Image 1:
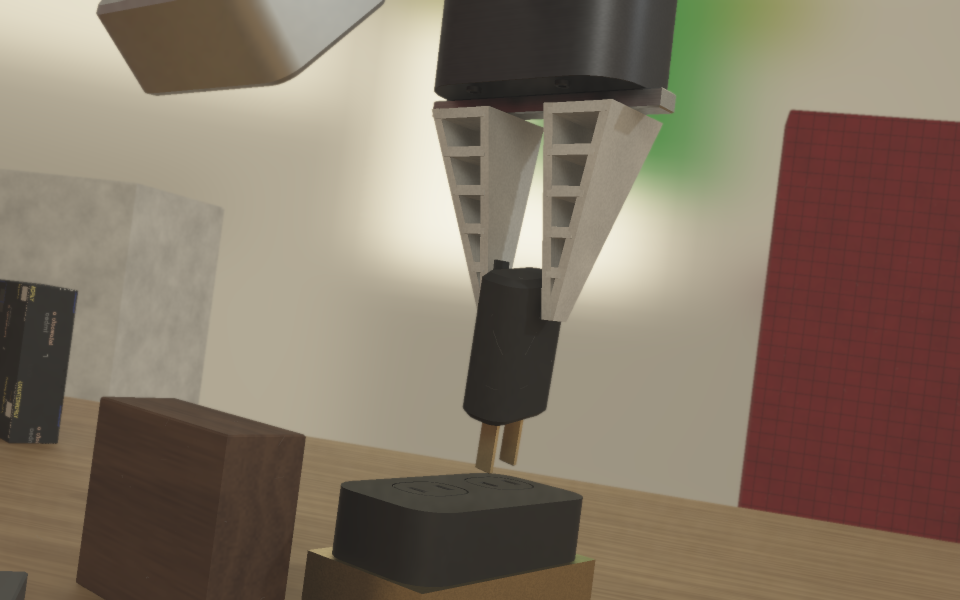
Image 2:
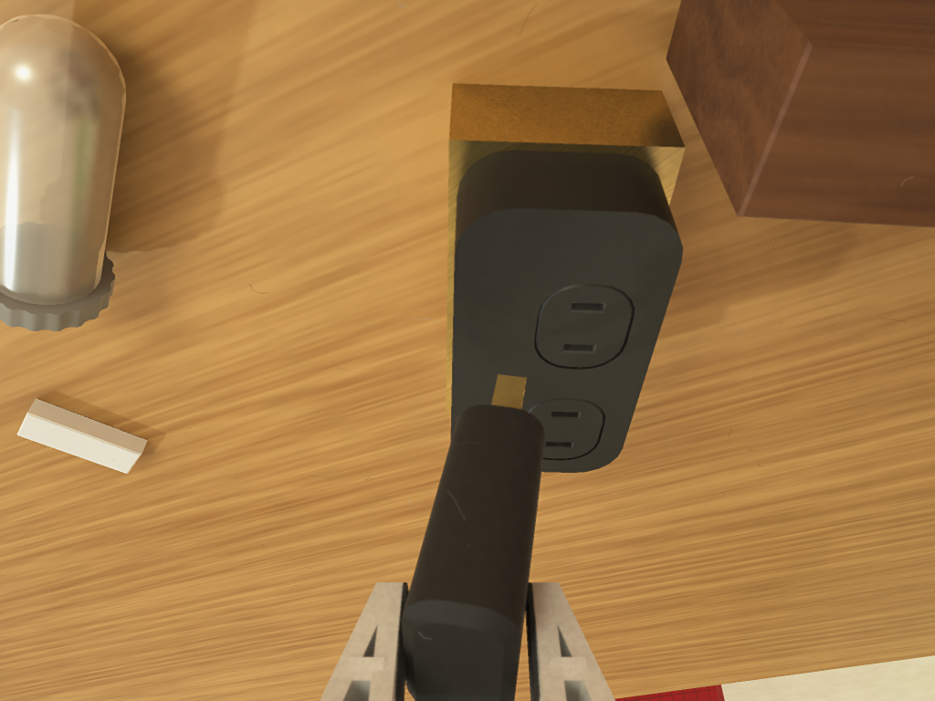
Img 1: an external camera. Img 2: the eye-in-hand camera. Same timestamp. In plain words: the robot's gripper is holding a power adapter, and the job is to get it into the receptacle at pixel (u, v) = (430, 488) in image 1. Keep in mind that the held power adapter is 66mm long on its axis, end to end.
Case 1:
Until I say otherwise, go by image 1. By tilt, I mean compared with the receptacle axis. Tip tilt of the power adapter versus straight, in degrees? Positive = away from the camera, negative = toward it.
+13°
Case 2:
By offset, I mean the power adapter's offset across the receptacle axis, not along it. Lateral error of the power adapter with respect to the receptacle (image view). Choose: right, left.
Right
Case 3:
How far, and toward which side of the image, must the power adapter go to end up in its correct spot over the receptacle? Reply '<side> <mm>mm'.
left 20.6mm
